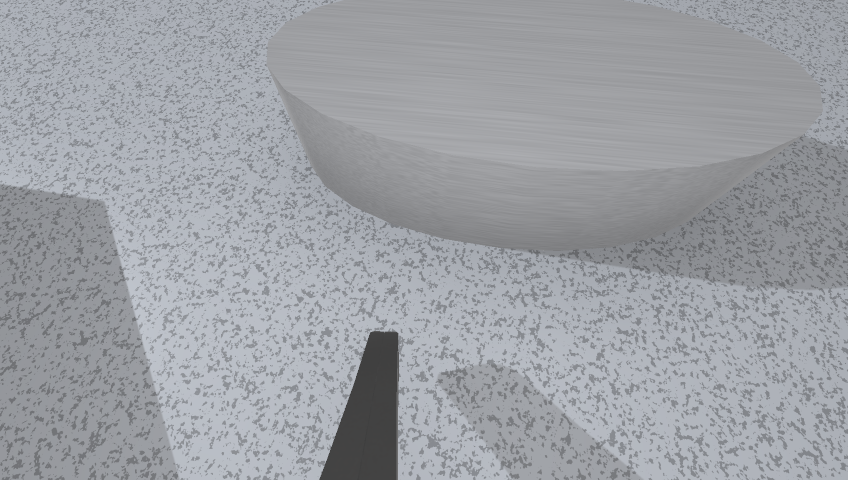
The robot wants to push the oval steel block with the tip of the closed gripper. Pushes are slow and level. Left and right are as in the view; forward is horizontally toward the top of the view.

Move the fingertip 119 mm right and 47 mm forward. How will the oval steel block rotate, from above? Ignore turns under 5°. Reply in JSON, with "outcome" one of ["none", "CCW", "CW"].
{"outcome": "none"}

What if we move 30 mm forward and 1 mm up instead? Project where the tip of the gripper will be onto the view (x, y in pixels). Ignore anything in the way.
[390, 239]

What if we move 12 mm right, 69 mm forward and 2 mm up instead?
[429, 134]

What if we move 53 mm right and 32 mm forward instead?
[567, 234]

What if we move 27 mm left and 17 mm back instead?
[266, 417]
